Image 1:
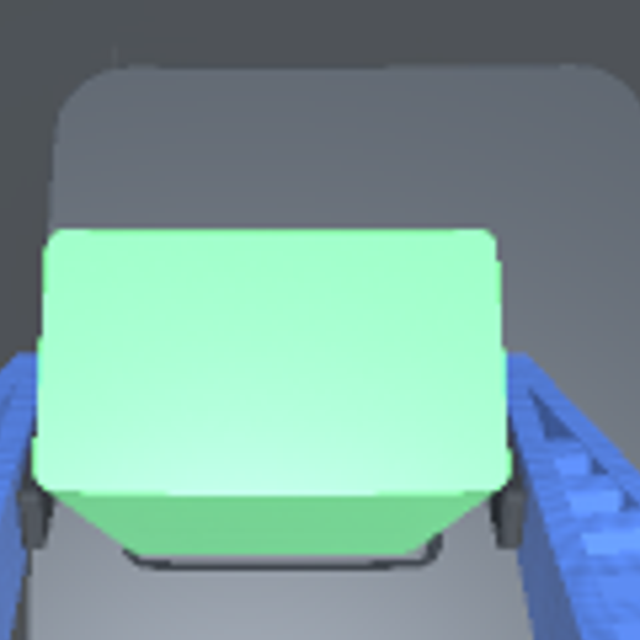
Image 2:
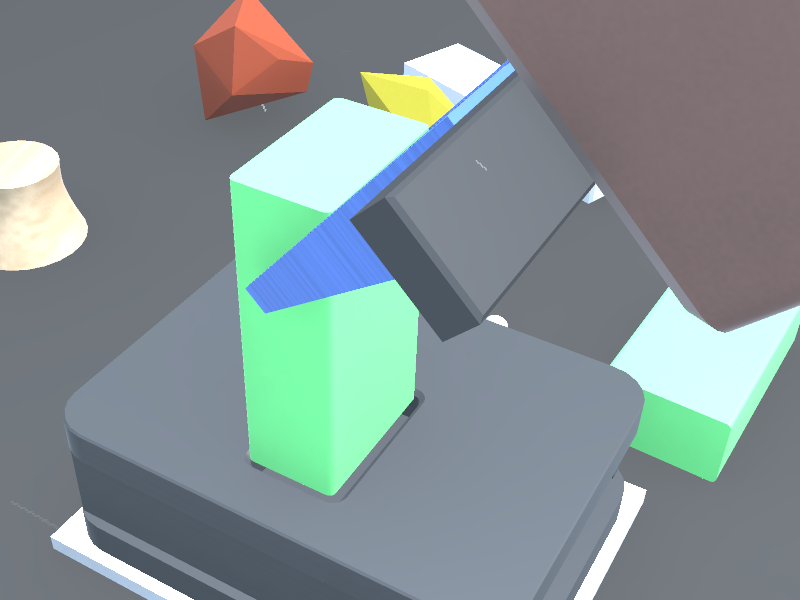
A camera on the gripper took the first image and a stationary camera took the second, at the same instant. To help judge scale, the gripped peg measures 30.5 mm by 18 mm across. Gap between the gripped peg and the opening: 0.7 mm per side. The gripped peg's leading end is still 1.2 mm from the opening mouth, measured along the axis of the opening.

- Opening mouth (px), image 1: (282, 473)
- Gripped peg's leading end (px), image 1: (271, 473)
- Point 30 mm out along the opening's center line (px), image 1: (284, 431)
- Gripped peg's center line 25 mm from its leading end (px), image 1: (271, 438)
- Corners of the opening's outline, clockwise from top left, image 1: (135, 385), (428, 384), (434, 558), (130, 559)
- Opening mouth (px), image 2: (337, 426)
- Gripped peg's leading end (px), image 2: (334, 426)
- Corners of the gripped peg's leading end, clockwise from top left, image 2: (337, 363), (416, 395), (331, 497), (247, 458)
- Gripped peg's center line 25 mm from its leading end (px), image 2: (334, 322)
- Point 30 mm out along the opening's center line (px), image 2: (337, 301)
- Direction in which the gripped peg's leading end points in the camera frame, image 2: [-0.03, 0.79, 0.62]
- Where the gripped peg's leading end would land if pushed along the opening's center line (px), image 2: (334, 430)
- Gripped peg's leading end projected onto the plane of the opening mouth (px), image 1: (271, 474)
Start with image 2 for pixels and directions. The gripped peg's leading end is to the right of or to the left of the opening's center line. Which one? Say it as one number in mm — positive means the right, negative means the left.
-0.5
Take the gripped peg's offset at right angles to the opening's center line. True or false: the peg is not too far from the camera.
True
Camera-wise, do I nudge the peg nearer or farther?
farther
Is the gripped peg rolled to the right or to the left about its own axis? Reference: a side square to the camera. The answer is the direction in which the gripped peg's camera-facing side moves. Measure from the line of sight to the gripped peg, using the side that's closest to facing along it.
Left
